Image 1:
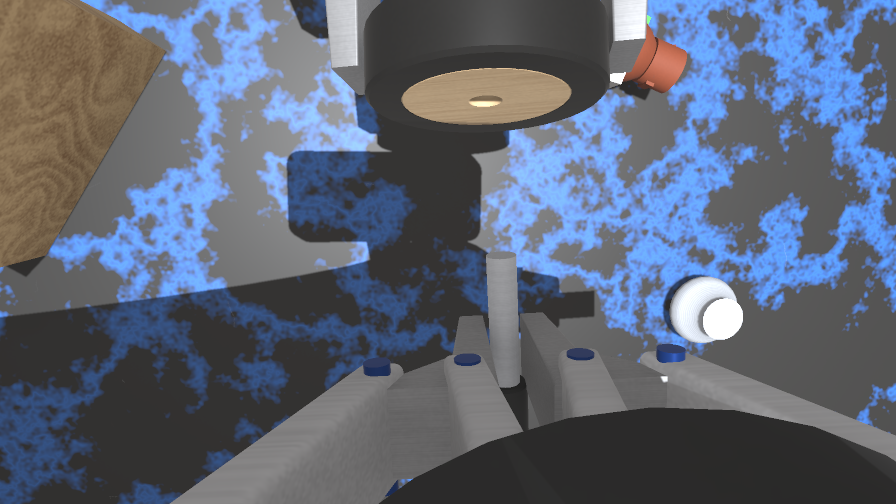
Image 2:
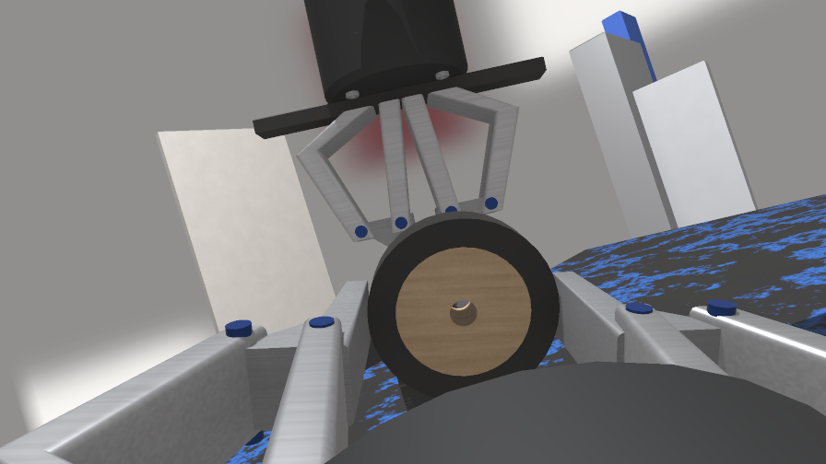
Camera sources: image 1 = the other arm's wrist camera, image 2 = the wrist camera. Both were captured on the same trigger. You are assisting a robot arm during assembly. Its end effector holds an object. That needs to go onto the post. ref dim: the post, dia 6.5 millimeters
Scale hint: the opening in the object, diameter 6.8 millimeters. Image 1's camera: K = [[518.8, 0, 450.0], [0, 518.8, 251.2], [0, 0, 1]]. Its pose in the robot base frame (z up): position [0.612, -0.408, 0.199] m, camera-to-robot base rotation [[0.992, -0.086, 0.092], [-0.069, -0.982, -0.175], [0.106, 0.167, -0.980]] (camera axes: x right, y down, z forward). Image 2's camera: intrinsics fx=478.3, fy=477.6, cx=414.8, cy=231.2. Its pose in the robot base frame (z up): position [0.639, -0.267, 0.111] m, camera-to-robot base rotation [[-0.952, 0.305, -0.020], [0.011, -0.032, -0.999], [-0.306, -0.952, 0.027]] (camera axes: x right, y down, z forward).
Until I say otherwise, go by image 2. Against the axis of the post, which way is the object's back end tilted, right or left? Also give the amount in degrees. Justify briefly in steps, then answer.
Leading end at [458, 296]
10 mm back along its center line: [462, 309]
If it were straight, that would be at [461, 298]
The difference has a component of 0.9 px right
At about 3.98 px/mm, that's 0.9 / 3.98 = 0.2 mm
Its back end leans asin(0.2 / 10) = 1° that way, so its leading end points left
Final answer: right, 1 degree
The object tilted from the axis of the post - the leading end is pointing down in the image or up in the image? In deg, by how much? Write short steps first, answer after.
Leading end at [458, 296]
10 mm back along its center line: [462, 309]
If it were straight, that would be at [461, 298]
The difference has a component of 11.6 px down in the image
At about 4.01 px/mm, that's 11.6 / 4.01 = 2.9 mm
Its back end leans asin(2.9 / 10) = 17° that way, so its leading end points up in the image
Final answer: up, 17 degrees
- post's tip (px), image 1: [501, 255]
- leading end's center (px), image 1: [485, 101]
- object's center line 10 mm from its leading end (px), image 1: [484, 51]
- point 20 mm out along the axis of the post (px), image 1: [497, 160]
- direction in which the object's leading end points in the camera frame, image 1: [0.02, 1.00, -0.04]
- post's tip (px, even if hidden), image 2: [445, 295]
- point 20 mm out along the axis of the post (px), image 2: [449, 297]
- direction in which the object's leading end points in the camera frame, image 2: [-0.01, -0.19, 0.98]
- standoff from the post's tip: 31.8 mm
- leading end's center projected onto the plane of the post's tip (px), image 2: [451, 293]
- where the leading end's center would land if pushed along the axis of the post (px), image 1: [492, 255]
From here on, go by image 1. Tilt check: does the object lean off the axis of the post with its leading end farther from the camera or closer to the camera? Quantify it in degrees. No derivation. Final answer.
closer, 17 degrees
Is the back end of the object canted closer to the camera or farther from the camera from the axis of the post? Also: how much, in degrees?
farther, 17 degrees
